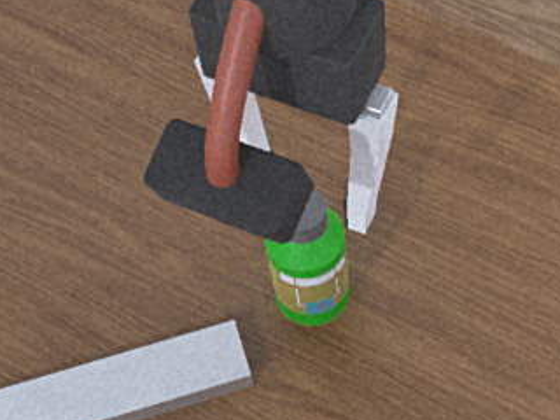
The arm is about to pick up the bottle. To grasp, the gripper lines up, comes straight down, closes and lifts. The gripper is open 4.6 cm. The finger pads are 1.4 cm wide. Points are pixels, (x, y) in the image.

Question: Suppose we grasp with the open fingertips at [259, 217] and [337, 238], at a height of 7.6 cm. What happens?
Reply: It's held firmly, and lifts cleanly.
